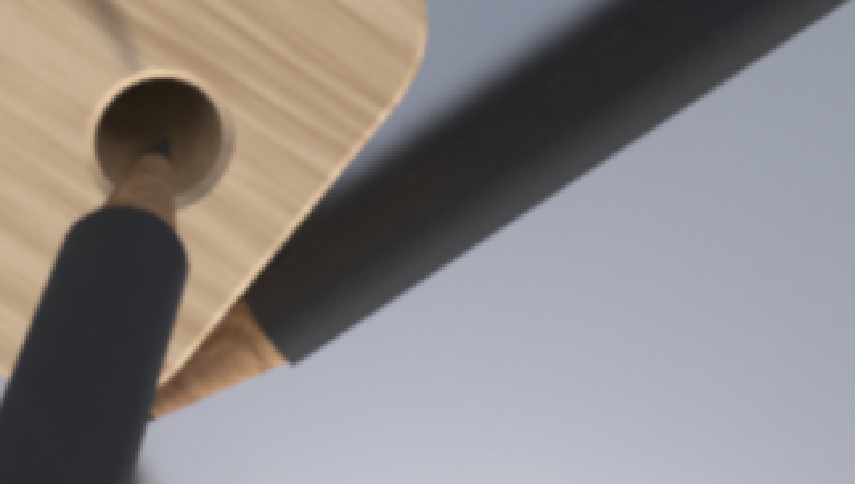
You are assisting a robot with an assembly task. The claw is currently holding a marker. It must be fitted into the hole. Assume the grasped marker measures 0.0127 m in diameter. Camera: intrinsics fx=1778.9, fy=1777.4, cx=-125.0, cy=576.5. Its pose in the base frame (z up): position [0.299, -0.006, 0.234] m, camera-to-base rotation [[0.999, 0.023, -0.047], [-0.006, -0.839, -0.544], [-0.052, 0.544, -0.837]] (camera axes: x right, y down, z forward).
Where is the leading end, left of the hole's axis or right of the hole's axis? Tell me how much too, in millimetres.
0.5 mm right

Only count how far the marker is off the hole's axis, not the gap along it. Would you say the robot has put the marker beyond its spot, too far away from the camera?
No

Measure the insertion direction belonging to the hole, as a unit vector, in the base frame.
[0.00, 0.00, -1.00]

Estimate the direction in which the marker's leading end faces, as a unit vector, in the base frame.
[0.22, 0.13, -0.97]

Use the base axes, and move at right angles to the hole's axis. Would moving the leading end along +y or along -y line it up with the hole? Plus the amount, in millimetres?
1.2 mm -y

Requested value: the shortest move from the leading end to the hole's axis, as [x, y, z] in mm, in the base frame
[-0.1, -1.2, 0.0]

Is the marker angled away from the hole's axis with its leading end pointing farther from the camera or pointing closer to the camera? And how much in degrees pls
3 degrees closer

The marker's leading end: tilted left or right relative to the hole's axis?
right
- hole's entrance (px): (159, 143)
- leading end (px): (163, 142)
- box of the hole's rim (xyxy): [94, 79, 224, 204]
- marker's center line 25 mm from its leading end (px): (125, 257)
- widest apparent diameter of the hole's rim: 132 px
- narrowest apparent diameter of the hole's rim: 121 px
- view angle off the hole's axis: 20 degrees
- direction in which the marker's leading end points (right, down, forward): [0.27, -0.63, 0.73]
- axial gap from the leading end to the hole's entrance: 3.4 mm
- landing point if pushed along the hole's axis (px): (160, 132)
